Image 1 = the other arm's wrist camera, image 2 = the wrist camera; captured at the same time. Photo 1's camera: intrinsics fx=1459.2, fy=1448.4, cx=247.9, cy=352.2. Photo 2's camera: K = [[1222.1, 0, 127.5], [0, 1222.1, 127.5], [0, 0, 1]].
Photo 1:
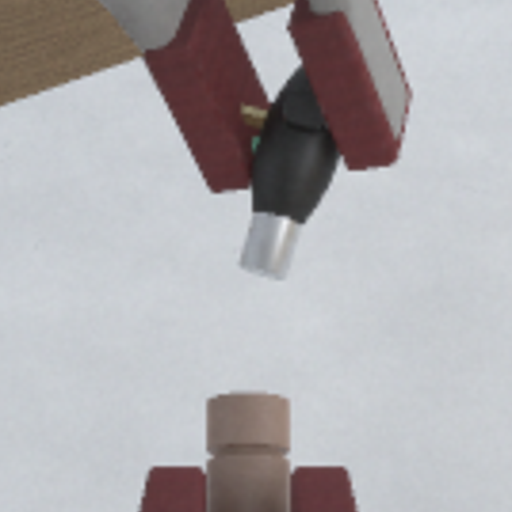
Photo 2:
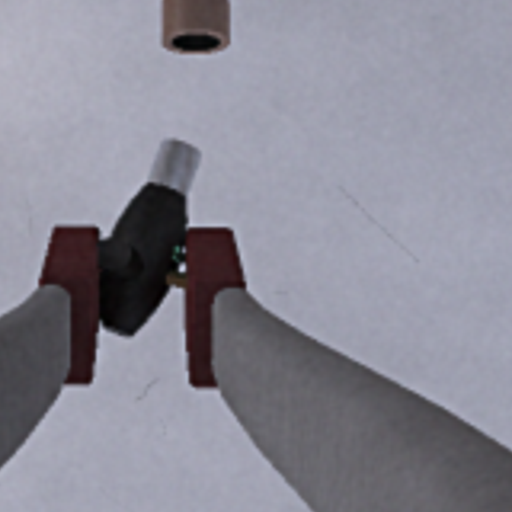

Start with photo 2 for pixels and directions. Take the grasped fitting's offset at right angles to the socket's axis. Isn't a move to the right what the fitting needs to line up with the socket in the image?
Yes
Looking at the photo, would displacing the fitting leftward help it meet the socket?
No
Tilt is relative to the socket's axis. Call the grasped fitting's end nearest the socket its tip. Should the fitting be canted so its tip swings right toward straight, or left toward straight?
Left
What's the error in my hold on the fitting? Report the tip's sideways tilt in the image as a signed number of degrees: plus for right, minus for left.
18°
